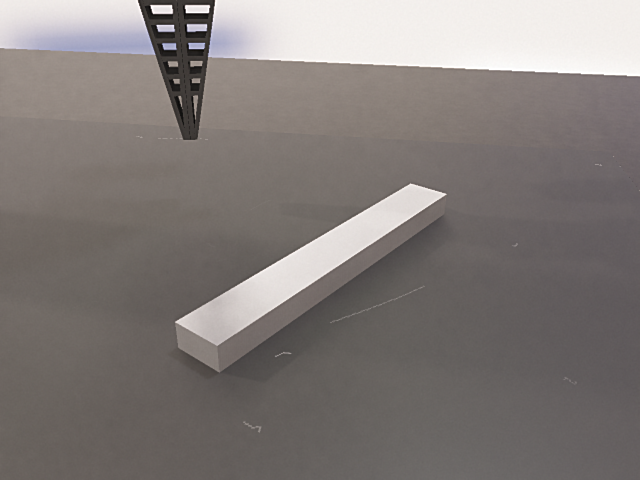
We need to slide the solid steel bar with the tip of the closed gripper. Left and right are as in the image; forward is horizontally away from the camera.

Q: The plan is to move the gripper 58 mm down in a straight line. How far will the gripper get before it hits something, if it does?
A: About 44 mm
